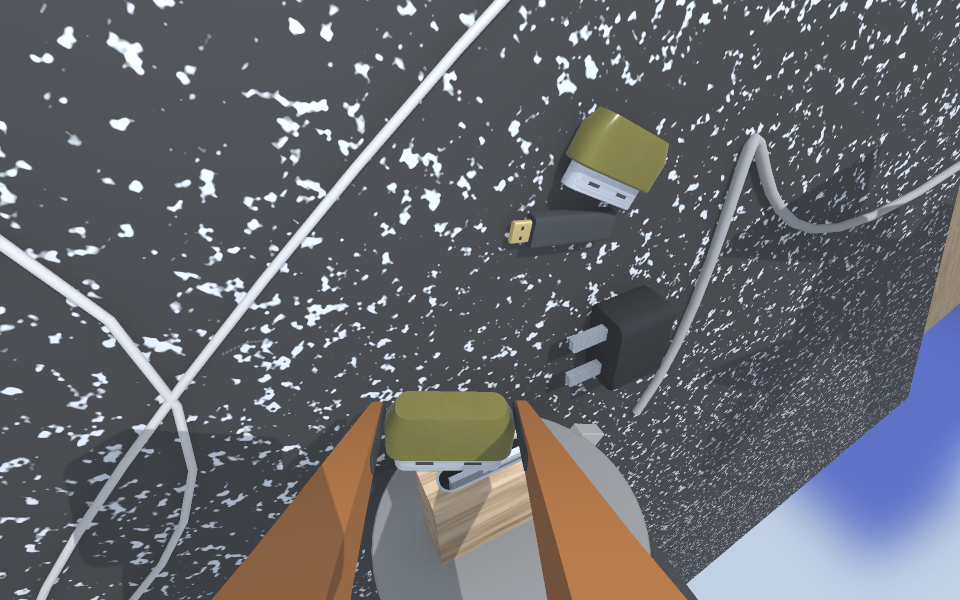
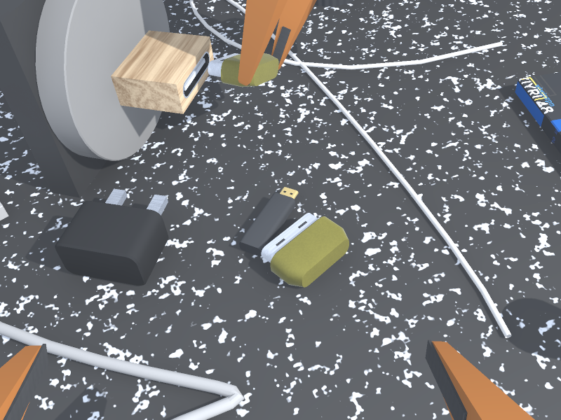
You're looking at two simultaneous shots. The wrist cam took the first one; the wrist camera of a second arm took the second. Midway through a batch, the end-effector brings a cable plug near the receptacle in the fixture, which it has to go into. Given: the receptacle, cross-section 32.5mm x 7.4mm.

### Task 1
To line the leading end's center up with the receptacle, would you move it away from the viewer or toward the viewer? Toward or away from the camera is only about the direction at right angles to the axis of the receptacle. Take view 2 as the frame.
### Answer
toward

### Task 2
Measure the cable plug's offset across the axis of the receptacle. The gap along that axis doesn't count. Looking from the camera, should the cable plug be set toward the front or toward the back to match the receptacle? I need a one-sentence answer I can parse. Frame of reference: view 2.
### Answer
It should be set toward the front.

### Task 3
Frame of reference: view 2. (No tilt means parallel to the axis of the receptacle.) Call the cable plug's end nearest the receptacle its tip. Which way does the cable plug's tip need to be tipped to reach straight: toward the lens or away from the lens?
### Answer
Toward the lens, by 4°.

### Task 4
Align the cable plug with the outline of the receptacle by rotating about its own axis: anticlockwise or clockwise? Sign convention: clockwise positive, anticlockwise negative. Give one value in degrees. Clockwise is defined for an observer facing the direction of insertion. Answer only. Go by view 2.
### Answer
-24

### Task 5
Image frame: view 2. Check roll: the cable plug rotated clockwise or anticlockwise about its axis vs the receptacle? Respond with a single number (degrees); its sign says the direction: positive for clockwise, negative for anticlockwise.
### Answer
24

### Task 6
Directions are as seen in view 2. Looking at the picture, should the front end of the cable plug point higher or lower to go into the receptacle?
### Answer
lower

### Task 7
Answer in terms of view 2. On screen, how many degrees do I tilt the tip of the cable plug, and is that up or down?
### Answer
4°, down
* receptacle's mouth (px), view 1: (486, 462)
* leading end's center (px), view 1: (448, 460)
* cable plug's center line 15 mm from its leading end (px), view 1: (450, 428)
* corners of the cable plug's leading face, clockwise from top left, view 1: (396, 450), (499, 450), (501, 471), (394, 471)
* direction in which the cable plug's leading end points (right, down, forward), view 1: [-0.07, 0.81, 0.59]
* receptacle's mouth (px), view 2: (196, 74)
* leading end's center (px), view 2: (222, 63)
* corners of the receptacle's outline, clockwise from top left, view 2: (207, 50), (209, 62), (185, 99), (182, 86)
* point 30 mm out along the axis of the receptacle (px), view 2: (252, 80)
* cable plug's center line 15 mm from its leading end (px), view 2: (248, 68)
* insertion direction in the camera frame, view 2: [-0.95, -0.17, 0.26]
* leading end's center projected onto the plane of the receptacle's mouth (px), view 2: (206, 61)
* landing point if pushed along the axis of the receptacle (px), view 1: (449, 476)

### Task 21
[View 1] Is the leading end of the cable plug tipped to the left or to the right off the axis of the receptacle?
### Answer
left

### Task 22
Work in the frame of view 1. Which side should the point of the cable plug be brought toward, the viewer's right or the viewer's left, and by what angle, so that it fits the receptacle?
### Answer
The viewer's right, 5°

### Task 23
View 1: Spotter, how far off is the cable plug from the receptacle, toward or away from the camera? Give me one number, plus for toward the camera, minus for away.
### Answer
+4 mm

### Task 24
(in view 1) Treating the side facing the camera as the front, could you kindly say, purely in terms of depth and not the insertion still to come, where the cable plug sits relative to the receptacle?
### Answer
In front of it
